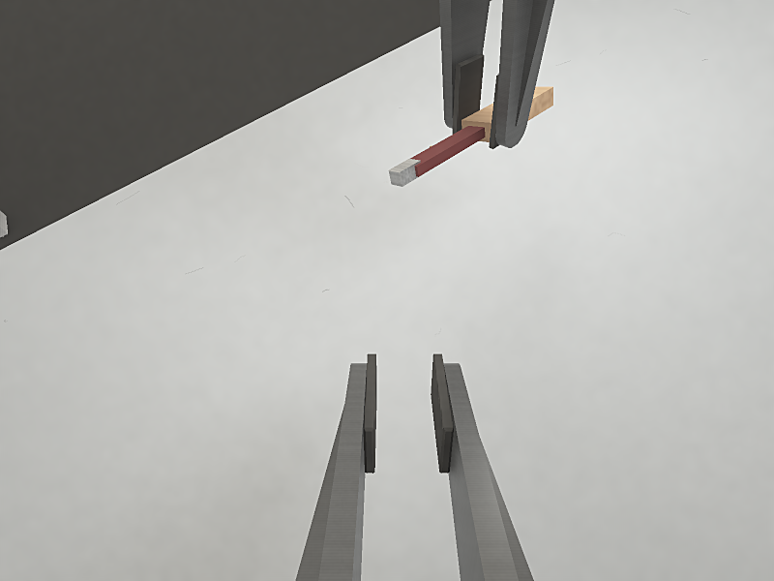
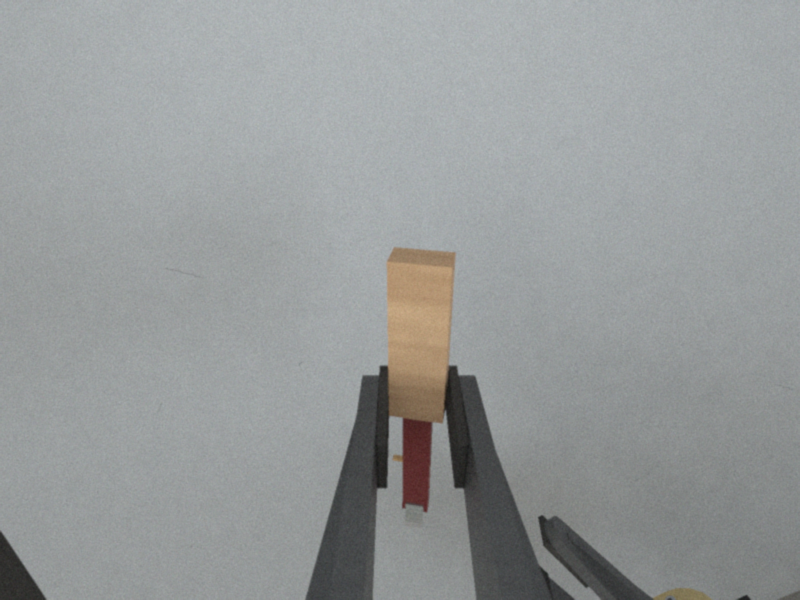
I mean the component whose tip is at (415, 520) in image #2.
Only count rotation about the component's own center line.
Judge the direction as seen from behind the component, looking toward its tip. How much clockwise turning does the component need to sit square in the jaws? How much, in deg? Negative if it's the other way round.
-11
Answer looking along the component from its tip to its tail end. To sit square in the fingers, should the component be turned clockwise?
yes
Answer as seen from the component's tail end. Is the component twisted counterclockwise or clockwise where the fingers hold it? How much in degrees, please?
clockwise, 11°
